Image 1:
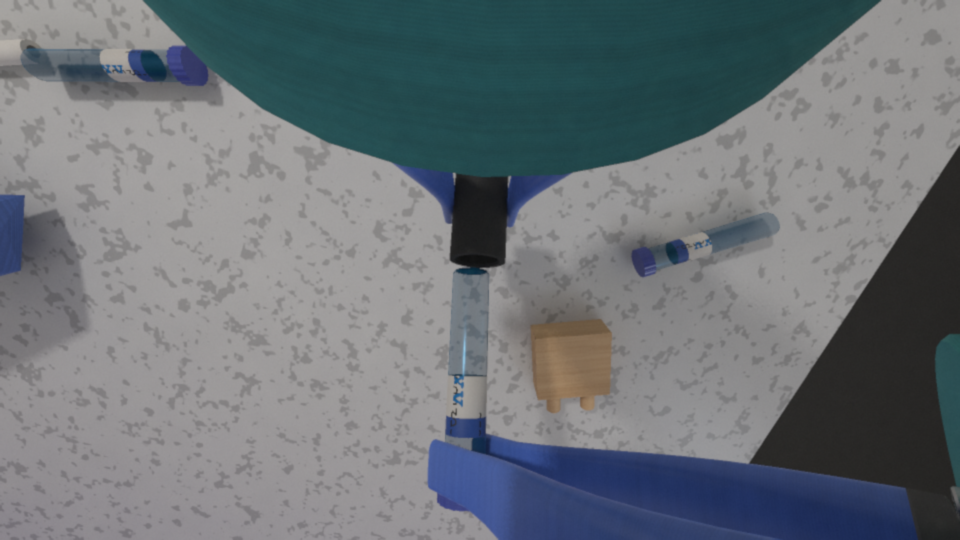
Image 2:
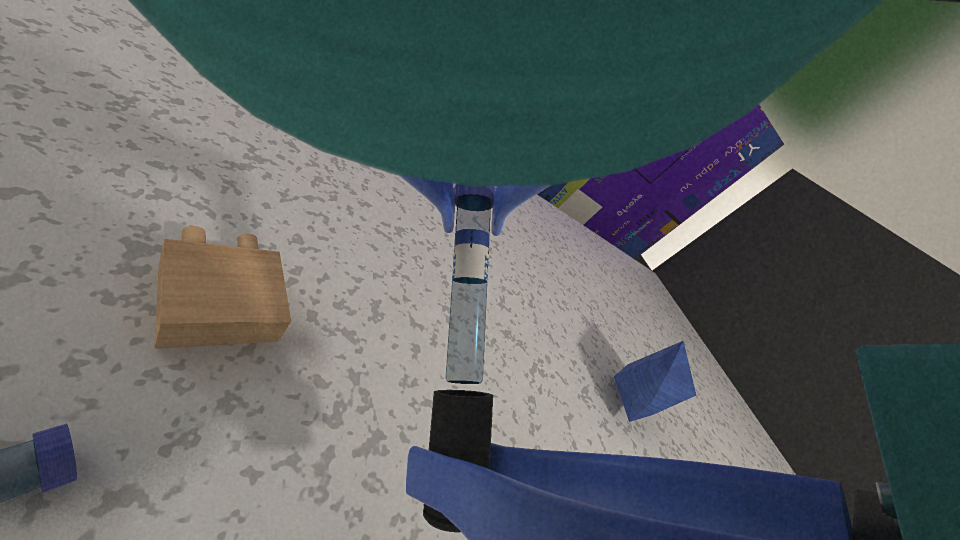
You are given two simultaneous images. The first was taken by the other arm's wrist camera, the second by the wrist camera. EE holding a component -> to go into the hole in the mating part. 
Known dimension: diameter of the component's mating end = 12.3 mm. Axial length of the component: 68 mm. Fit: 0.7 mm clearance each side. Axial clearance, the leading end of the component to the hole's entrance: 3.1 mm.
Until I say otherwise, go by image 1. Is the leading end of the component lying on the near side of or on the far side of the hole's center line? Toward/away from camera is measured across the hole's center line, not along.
Far side

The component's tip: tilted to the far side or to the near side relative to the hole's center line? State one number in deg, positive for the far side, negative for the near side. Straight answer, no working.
0

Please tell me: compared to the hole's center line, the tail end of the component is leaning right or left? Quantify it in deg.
1° right

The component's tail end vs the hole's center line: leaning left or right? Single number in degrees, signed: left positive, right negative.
-1

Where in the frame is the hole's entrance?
(477, 261)

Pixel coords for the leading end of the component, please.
(471, 271)

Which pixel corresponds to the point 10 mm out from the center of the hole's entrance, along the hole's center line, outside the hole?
(475, 290)

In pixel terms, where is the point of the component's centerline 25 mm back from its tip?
(468, 347)

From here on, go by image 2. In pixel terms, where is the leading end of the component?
(464, 382)

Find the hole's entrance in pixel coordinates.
(463, 393)

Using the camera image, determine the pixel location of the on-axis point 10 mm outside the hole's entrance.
(465, 360)

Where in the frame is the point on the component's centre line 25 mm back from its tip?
(468, 305)

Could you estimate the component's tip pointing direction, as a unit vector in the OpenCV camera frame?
[-0.05, 0.97, -0.22]

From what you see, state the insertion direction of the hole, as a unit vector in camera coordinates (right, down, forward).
[-0.06, 0.97, -0.24]

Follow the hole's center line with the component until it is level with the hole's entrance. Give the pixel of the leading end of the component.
(463, 392)

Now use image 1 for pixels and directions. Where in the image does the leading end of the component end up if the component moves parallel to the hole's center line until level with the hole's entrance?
(471, 262)
